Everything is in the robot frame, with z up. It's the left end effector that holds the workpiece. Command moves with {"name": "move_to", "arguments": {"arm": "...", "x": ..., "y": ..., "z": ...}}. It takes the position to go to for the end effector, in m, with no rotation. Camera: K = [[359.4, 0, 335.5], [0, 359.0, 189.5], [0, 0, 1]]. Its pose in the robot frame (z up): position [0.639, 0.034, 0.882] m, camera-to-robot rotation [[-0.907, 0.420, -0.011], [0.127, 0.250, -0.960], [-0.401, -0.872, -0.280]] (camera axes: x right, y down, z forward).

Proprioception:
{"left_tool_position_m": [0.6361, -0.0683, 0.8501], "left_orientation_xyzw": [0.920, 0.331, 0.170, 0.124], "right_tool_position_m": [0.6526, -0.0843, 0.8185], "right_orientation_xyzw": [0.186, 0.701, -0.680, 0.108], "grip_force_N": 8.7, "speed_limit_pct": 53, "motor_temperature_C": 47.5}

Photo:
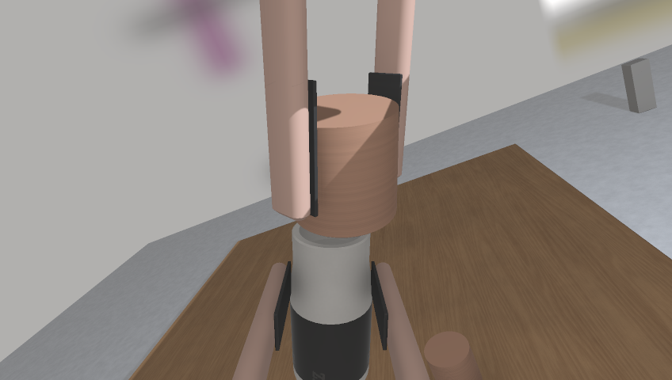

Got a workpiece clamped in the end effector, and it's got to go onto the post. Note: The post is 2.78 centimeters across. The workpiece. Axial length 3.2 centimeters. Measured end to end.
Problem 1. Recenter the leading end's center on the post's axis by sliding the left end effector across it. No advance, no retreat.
{"name": "move_to", "arguments": {"arm": "left", "x": 0.6383, "y": -0.0795, "z": 0.8524}}

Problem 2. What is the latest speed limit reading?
53%
